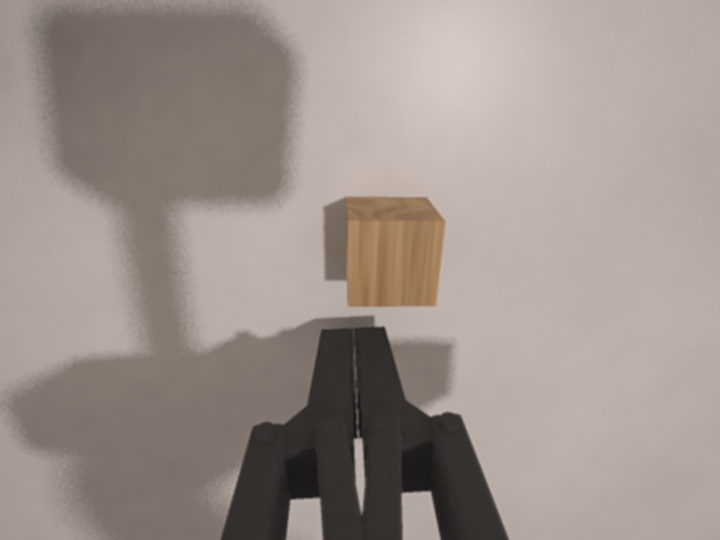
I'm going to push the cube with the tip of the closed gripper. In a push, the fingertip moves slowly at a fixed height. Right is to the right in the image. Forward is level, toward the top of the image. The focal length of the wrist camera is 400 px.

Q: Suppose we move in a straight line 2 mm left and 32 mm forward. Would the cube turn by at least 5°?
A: Yes.
